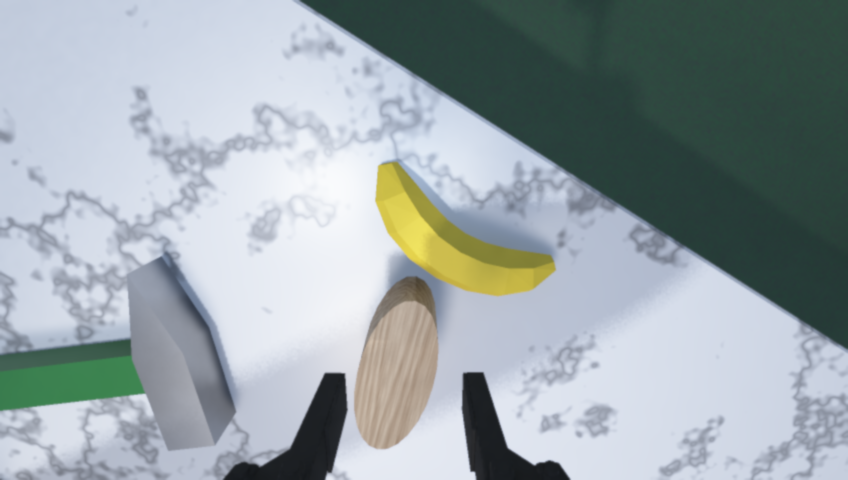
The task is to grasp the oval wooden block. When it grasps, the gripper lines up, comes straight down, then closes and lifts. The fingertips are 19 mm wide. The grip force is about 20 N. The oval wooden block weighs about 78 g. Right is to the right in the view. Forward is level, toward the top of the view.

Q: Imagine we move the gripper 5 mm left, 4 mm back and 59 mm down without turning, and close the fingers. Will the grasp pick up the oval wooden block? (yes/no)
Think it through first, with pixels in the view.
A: Open fingertips: [356, 331] and [443, 331]
Their height above the table: 29 mm
Way in: clear.
The fingers overlap it by 7 mm from their tips.
Width at the pads: 42 mm
Once gripped, the pads press on it about 10° from head-on.
Weight: about 78 g
Center of mass: [397, 361], 27 mm horizontally from the middle of where it's gripped
The pads can hold that.
Answer: yes
